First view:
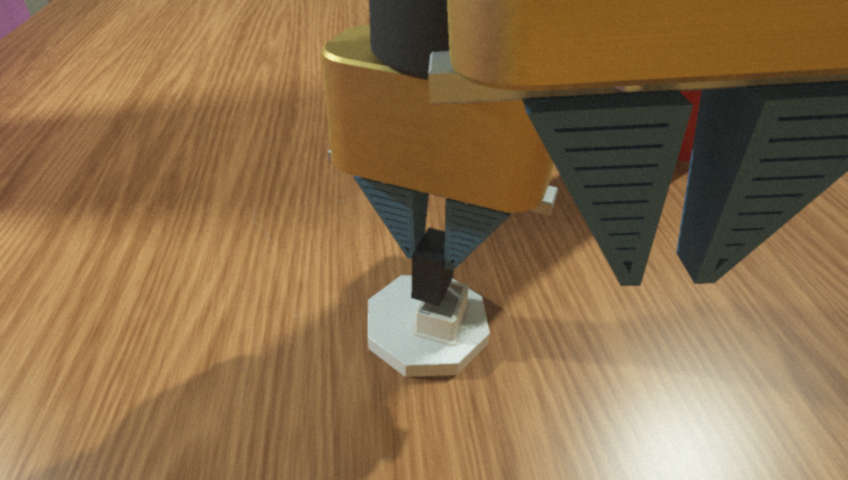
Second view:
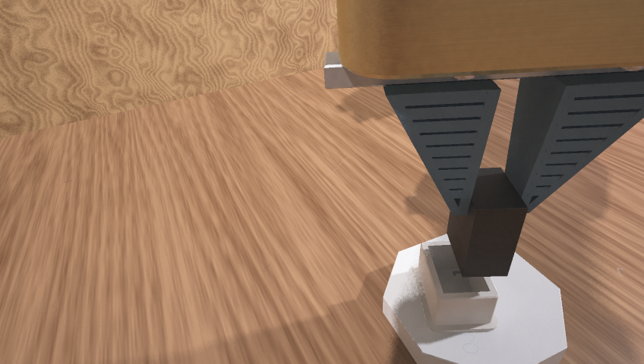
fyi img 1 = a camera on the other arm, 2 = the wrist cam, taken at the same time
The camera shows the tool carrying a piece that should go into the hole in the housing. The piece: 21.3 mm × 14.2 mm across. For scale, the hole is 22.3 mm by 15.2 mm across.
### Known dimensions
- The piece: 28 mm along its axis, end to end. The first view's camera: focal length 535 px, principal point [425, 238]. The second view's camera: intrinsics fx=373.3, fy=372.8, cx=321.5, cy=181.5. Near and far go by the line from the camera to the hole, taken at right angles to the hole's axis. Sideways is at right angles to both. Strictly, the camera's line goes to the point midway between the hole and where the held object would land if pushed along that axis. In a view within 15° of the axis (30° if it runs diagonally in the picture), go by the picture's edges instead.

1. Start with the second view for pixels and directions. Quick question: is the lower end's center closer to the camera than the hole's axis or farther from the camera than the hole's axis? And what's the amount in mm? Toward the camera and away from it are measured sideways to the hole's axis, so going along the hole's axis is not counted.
2.9 mm farther
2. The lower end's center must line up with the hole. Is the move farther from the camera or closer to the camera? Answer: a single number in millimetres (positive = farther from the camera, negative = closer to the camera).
-2.9
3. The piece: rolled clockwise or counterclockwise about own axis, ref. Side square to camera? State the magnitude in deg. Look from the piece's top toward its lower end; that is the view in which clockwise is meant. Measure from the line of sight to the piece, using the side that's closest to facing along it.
24° counterclockwise
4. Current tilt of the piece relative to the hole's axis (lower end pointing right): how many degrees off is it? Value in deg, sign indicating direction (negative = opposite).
0
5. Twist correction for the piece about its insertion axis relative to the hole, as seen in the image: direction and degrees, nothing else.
counterclockwise 2°
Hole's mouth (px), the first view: [443, 298]
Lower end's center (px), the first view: [432, 287]
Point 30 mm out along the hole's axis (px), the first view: [446, 252]
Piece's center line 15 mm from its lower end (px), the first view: [433, 265]
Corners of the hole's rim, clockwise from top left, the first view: [435, 279], [463, 286], [451, 318], [421, 309]
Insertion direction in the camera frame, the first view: [-0.03, 0.77, 0.64]
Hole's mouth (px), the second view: [456, 266]
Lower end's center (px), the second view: [474, 253]
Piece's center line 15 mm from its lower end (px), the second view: [482, 219]
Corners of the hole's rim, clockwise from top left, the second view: [427, 245], [468, 243], [490, 291], [443, 293]
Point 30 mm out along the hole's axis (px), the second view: [469, 199]
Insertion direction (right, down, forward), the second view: [0.07, 0.82, 0.56]
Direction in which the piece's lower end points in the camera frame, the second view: [0.07, 0.82, 0.56]
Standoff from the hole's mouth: 5.9 mm
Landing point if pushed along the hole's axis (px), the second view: [472, 264]
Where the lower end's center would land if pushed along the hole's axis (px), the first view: [432, 296]
